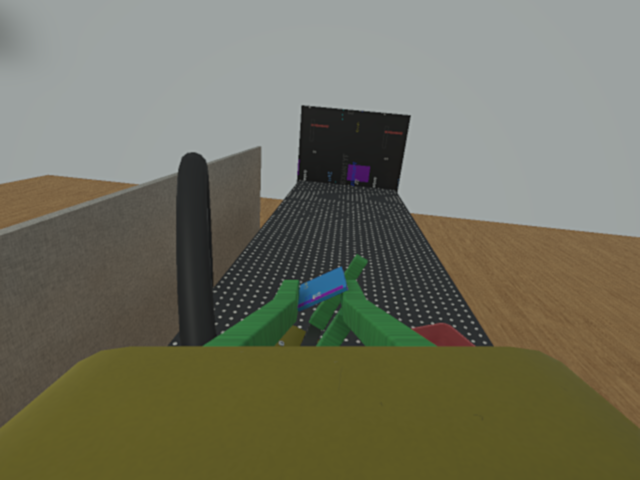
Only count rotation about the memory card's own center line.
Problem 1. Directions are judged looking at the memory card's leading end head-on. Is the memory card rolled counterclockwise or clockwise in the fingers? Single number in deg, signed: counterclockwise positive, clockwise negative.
-25

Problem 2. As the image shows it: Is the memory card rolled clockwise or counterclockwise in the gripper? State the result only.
Counterclockwise
